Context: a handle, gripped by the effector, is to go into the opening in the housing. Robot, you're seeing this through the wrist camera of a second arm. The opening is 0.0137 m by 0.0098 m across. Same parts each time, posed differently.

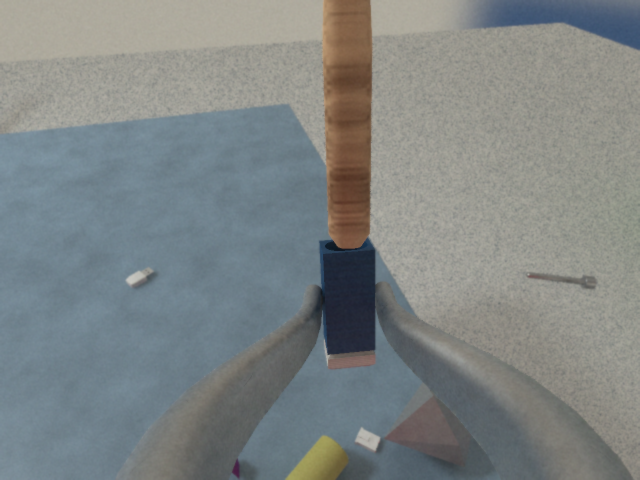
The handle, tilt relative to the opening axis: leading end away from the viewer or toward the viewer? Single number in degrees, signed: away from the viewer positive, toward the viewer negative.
5.5

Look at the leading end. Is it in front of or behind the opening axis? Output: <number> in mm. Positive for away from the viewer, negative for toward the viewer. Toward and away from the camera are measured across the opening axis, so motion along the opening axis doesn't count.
-8.9

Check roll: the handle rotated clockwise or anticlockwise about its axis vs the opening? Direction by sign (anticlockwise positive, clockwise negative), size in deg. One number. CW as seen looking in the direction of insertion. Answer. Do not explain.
-5.0
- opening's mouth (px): (346, 245)
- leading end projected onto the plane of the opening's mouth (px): (349, 255)

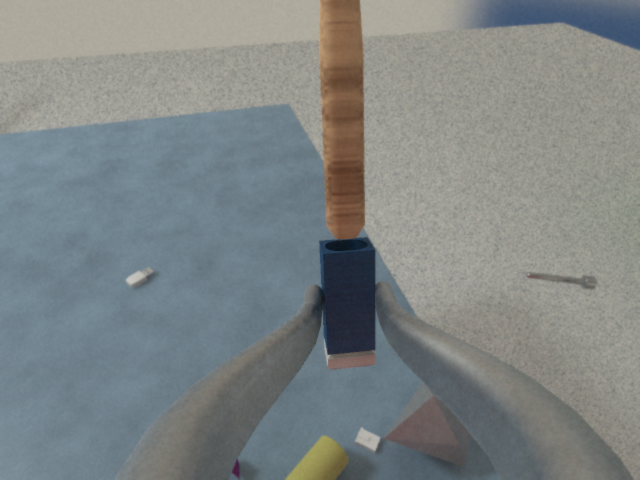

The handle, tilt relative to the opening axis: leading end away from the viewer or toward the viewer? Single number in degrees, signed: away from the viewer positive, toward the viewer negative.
0.0

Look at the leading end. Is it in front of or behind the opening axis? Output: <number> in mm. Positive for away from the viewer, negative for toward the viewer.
0.0

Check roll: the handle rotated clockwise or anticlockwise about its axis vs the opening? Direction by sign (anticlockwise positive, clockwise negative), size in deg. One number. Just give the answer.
0.0
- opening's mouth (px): (346, 245)
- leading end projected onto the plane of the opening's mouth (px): (346, 245)

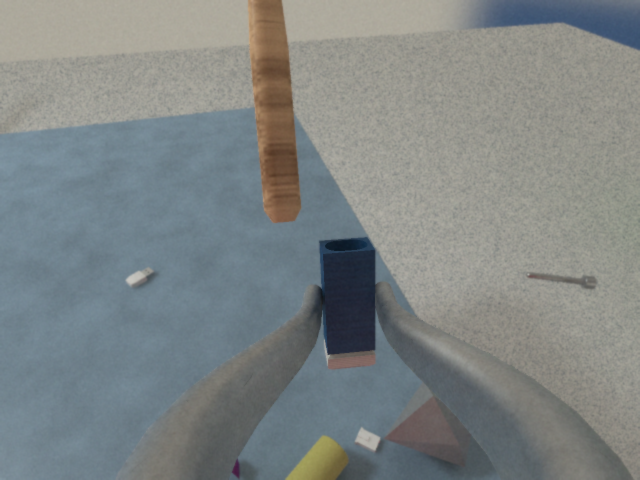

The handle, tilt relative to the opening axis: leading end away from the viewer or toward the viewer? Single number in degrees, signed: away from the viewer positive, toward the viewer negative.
-13.0

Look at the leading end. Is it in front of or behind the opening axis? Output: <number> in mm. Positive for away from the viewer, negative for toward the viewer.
5.4

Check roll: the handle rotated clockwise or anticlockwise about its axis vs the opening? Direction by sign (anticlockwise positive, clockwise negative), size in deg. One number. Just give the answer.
17.0
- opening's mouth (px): (346, 245)
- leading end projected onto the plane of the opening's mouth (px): (285, 242)
